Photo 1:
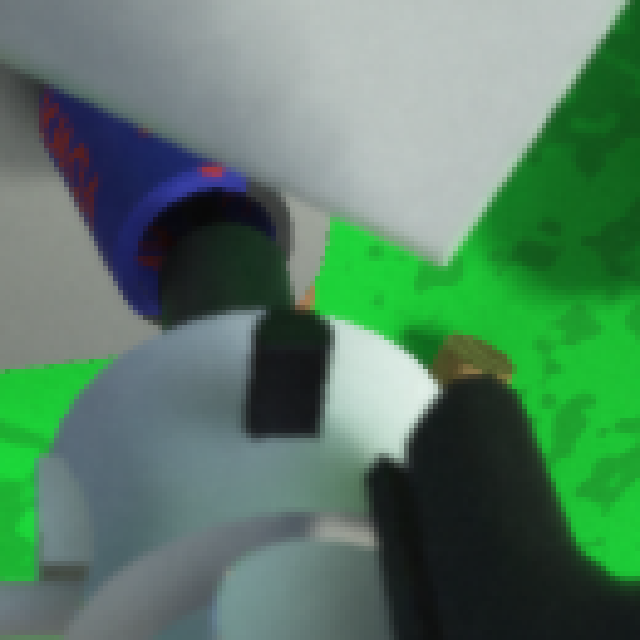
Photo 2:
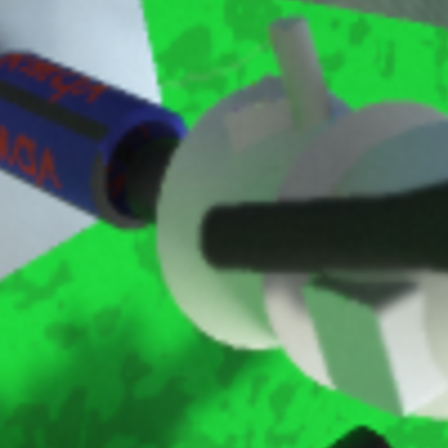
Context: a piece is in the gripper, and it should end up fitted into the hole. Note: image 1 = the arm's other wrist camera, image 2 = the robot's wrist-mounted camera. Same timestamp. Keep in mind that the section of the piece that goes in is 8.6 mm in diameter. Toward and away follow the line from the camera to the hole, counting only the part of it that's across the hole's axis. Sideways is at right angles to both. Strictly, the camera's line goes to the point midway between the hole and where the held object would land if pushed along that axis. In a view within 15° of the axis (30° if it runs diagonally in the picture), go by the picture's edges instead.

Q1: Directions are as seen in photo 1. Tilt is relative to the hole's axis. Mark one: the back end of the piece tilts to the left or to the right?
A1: left

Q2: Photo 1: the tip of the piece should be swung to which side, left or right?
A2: left
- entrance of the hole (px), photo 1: (206, 253)
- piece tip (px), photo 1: (222, 275)
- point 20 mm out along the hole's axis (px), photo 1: (309, 422)
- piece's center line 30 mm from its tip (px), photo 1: (274, 609)
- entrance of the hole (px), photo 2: (145, 169)
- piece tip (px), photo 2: (162, 181)
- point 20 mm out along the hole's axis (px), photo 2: (288, 235)
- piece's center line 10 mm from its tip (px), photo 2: (218, 198)
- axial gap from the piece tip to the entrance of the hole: 3 mm
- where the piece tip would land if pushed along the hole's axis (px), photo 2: (144, 173)
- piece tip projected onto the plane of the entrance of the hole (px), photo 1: (210, 255)
